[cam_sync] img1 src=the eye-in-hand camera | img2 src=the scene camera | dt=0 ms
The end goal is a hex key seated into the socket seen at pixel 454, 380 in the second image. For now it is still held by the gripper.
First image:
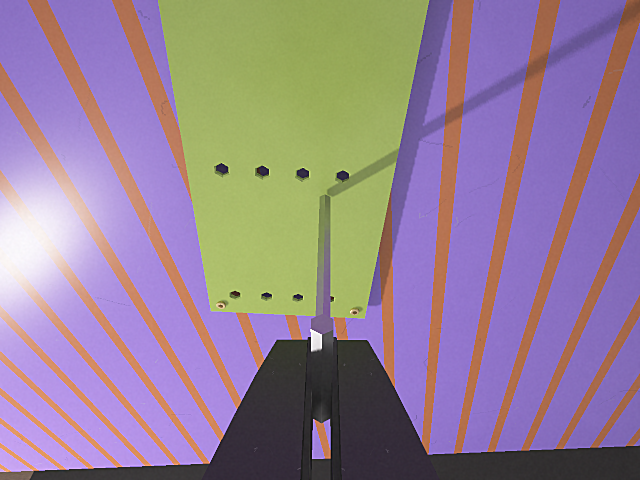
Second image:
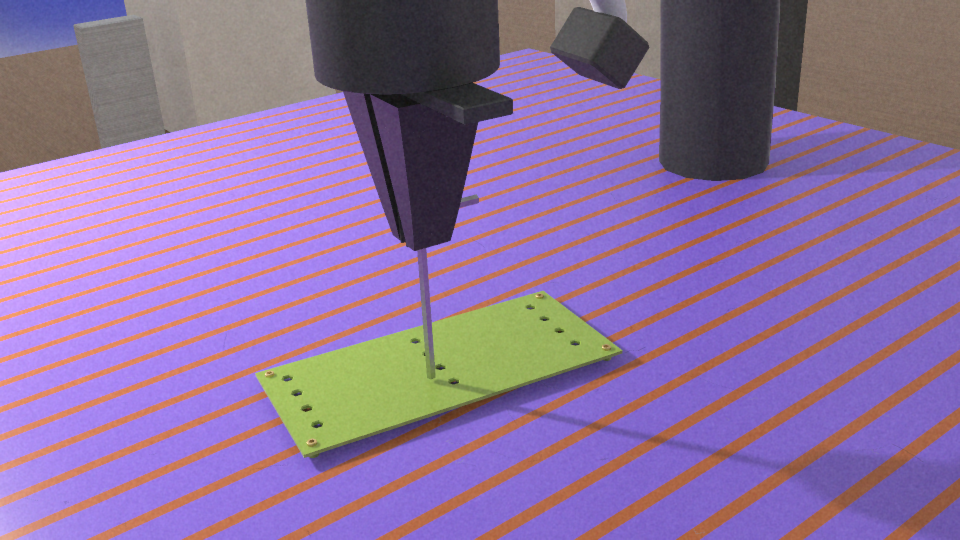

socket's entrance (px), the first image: (342, 177)
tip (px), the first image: (324, 198)
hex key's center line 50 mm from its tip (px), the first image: (323, 301)
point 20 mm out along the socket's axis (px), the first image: (344, 209)
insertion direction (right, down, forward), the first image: [0.01, -0.64, 0.77]
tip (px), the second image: (431, 377)
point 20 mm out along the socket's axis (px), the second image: (451, 343)
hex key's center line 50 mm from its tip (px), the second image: (424, 278)
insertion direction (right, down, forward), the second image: [0.05, 0.90, 0.44]
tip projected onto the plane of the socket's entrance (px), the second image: (431, 380)
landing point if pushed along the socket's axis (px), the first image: (324, 196)

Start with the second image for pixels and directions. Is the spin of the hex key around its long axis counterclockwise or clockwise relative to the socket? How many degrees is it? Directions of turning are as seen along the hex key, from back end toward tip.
counterclockwise, 3°

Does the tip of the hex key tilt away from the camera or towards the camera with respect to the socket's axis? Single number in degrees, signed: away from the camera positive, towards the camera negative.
-1

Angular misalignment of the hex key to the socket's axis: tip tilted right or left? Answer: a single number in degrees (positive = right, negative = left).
0

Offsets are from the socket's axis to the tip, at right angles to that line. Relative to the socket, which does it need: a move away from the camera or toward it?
toward

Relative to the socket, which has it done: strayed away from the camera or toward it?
away

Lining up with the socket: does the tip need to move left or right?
right

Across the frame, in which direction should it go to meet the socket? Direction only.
right
